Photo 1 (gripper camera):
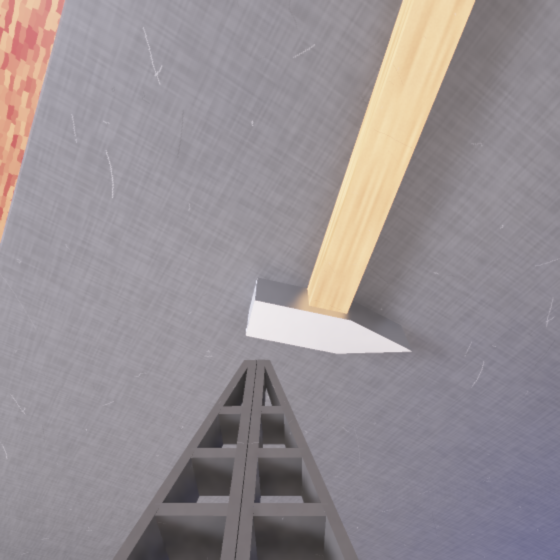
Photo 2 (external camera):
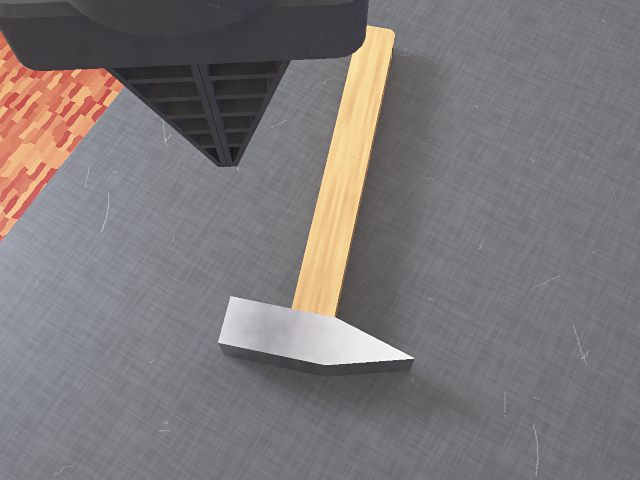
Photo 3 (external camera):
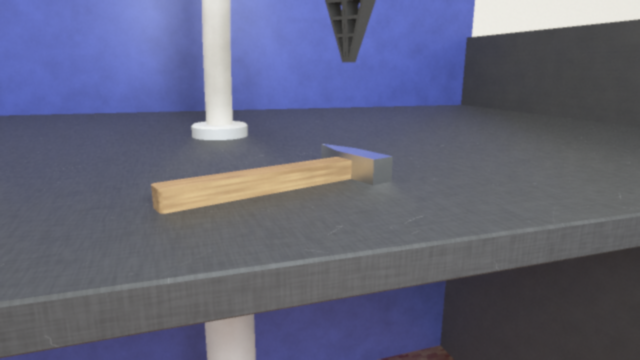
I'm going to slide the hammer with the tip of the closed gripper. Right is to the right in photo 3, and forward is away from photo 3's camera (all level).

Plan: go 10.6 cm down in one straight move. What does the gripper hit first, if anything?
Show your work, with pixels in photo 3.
Path of the gripper's tip: (348, 62) to (346, 182)
Height above the table: 11.4 cm to 0.8 cm
Nothing is in the way.
Answer: Nothing
